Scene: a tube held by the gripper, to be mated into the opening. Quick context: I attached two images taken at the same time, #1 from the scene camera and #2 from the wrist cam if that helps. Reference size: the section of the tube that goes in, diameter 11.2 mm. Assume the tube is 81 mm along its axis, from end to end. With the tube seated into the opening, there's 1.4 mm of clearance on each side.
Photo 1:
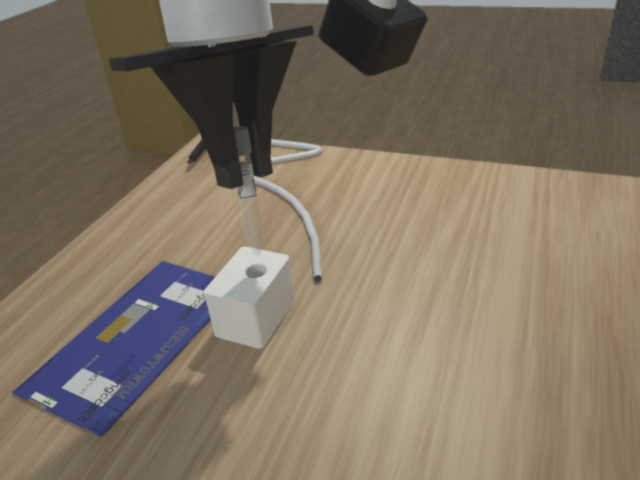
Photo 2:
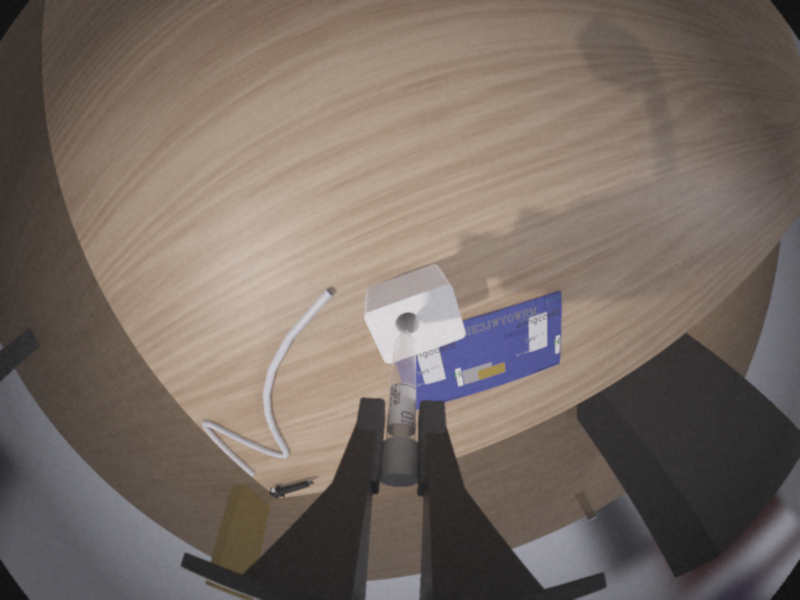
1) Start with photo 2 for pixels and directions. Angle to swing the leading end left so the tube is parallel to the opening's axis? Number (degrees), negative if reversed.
9

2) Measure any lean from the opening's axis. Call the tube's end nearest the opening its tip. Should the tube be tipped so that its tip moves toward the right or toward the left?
Its tip should move toward the left.

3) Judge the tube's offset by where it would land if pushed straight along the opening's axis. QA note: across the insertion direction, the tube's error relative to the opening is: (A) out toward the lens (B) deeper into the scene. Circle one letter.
A

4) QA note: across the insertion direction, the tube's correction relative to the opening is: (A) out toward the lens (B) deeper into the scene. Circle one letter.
B

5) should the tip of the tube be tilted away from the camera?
yes

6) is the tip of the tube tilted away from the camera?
no

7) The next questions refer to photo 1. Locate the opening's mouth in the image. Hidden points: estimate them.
(255, 270)

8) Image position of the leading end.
(257, 255)

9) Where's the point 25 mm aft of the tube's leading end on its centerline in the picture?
(251, 218)

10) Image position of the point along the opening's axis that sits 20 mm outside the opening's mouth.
(251, 245)

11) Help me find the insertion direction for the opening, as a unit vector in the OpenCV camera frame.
[0.07, 0.81, 0.58]

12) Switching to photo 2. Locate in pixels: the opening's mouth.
(407, 323)

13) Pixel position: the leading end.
(405, 331)

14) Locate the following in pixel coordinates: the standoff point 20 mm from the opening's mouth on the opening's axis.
(411, 342)

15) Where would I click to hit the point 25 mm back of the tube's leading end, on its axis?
(404, 365)

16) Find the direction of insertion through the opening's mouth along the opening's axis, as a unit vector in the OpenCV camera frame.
[-0.08, -0.40, 0.91]

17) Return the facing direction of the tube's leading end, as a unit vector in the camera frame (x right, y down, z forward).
[0.04, -0.55, 0.84]

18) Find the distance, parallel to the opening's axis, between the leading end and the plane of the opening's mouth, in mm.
12 mm

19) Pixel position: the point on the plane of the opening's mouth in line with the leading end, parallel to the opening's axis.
(403, 321)

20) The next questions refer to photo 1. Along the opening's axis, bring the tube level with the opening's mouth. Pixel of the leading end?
(260, 269)

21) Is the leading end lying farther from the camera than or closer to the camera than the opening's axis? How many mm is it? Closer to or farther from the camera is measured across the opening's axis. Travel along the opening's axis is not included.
0 mm

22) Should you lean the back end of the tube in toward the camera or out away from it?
toward

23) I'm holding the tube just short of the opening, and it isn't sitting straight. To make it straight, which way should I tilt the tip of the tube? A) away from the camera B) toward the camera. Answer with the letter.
A
